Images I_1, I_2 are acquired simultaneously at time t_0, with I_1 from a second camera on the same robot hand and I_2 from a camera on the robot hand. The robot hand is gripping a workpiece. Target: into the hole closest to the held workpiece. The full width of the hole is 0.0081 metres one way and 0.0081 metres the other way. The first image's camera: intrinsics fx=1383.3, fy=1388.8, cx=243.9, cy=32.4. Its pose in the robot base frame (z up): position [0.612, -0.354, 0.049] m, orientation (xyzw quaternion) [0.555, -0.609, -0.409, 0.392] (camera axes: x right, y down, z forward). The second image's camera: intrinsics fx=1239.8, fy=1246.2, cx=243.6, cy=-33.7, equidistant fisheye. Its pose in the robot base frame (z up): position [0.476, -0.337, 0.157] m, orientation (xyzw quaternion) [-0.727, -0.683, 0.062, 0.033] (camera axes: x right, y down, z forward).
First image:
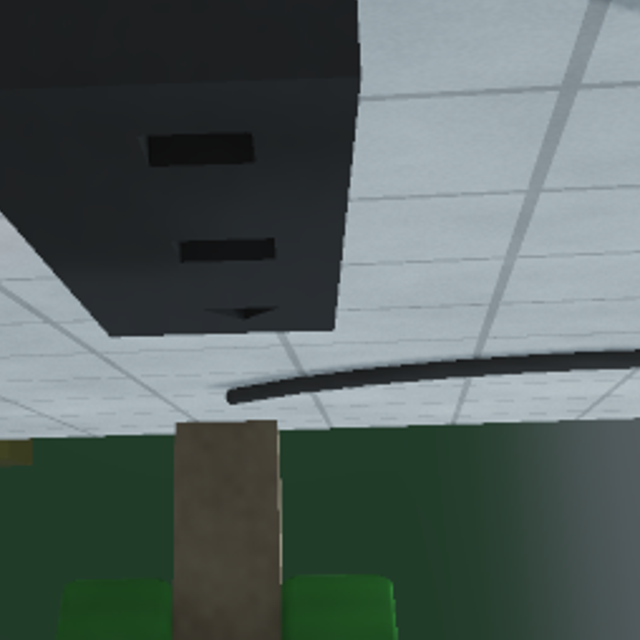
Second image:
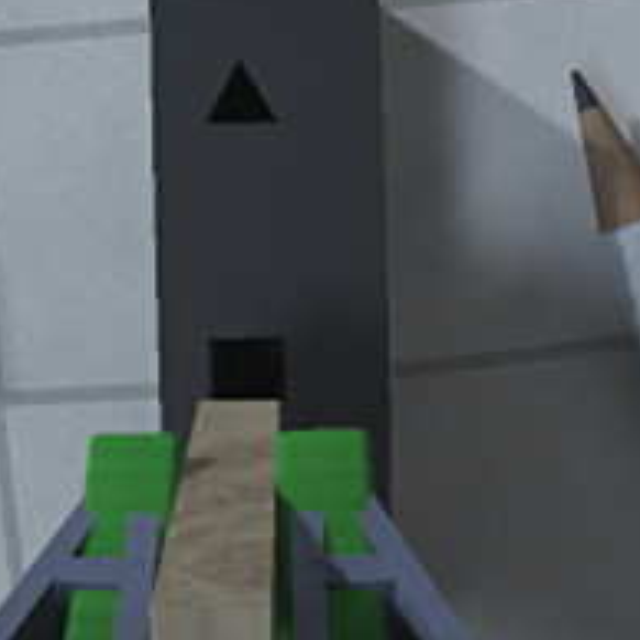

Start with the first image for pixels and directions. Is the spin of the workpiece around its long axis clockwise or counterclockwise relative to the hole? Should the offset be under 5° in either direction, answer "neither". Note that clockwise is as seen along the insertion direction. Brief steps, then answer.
Across its leading end, its midline runs from [179, 431] to [278, 429]
Matched to the hole, that would run from [179, 431] to [278, 429]
So it's rolled about 0°
Final answer: neither
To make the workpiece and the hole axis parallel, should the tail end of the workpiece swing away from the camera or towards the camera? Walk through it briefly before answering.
If it were straight, the workpiece would be seen about 85° from end-on
It's seen about 80° from end-on
Its tail end leans 85 - 80 = 5° towards the camera, so its leading end points away from the camera
Final answer: away
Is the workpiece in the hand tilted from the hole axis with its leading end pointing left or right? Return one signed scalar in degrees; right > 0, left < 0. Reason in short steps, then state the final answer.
Leading end at [228, 430]
10 mm back along its center line: [229, 573]
If it were straight, that would be at [231, 574]
The difference has a component of 1.5 px left
At about 13.89 px/mm, that's 1.5 / 13.89 = 0.1 mm
Its tail end leans asin(0.1 / 10) = 1° that way, so its leading end points right
Final answer: +1
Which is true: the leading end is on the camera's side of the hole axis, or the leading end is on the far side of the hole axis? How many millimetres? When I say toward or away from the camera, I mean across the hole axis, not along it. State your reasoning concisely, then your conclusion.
Leading end at [228, 430], hole at [225, 250]
Gap along the axis ≈ 14.3 mm
Pushed straight in, it lands at [225, 241]
Its miss has a component of 9.5 px towards the camera
Scale that way ≈ 2.72 px/mm
Offset = 9.5 / 2.72 = 3.5 mm
Final answer: camera's side, 3.5 mm
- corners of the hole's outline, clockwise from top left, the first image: [170, 241], [274, 238], [276, 259], [179, 262]
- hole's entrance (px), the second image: [247, 374]
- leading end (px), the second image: [239, 438]
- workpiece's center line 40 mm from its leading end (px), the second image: [215, 631]
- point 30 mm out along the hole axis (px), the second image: [231, 442]
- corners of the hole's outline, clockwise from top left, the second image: [208, 337], [284, 336], [286, 410], [210, 411]
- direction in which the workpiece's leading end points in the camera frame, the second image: [0.04, 0.05, 1.00]
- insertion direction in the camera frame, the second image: [0.05, 0.13, 0.99]
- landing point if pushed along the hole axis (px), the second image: [246, 406]
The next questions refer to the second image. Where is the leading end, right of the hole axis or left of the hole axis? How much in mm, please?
left, 0.1 mm
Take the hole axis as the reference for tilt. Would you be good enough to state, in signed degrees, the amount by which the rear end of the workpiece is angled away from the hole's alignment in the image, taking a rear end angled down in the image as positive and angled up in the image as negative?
+5°
